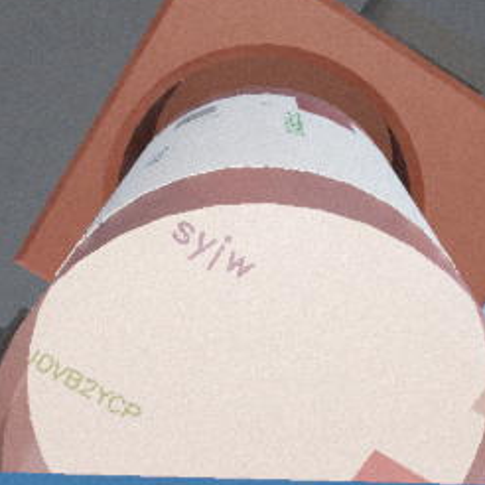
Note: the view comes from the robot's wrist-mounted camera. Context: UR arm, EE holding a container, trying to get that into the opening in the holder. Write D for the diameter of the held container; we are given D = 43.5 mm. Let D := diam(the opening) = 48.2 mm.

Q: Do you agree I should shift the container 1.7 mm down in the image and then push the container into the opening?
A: No. That move goes the wrong way. Swing the container's rear end 2° left, pivoting on its leading end. Shift the container 1.7 mm up in the image. Then guide it straight in.
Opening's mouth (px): (262,208)
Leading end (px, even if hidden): (262,221)
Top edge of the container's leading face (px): (262,98)
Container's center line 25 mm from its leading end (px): (261,267)
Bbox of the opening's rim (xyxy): [115, 57, 412, 347]
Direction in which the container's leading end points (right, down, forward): [0.01, -0.28, 0.96]

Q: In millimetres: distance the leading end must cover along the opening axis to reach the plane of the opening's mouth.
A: Hard to tell from nearly end-on: roughly 0 to 14 mm. A look from the side would help.
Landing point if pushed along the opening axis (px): (262,219)
